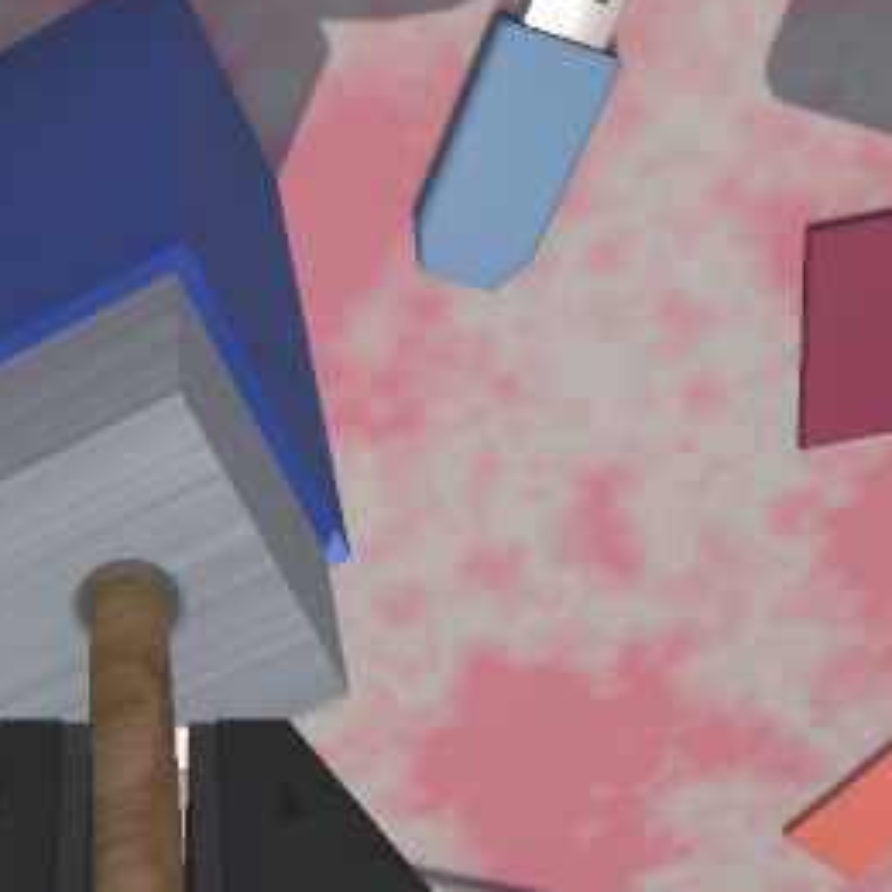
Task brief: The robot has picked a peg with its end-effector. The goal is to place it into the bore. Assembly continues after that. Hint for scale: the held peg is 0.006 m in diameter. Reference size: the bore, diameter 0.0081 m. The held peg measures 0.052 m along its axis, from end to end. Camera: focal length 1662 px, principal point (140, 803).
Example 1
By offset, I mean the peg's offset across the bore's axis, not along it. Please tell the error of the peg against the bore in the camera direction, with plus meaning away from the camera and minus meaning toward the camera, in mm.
-1 mm
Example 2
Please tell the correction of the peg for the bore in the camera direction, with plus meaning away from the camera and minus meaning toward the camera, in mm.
+1 mm
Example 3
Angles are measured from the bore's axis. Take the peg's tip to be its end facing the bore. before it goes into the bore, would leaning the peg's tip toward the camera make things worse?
yes
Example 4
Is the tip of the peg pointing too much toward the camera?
Yes
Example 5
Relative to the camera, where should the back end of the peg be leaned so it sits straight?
Toward the camera
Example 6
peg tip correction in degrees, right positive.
2
